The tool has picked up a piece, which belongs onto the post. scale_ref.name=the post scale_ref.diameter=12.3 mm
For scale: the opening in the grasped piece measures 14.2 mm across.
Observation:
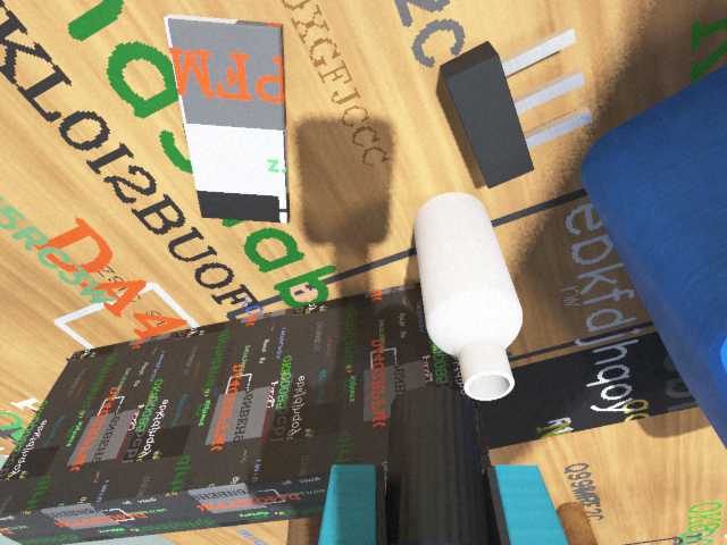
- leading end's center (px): (433, 409)
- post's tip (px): (489, 386)
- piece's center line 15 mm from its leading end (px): (433, 475)
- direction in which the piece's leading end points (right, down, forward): [0.10, -0.69, 0.72]
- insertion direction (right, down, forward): [0.01, -0.65, 0.76]
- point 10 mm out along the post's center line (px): (497, 423)
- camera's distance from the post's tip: 12.0 cm
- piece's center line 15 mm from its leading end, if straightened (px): (441, 474)
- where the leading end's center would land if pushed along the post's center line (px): (429, 377)
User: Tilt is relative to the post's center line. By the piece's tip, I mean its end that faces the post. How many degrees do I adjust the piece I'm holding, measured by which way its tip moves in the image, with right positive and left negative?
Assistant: -5.8°
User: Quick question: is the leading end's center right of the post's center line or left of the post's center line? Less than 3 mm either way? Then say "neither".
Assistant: left
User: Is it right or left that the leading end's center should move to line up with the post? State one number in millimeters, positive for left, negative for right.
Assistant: -14
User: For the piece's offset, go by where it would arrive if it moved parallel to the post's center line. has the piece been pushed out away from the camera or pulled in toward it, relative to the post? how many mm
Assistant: pulled in toward the camera, 7 mm
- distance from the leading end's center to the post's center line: 16 mm
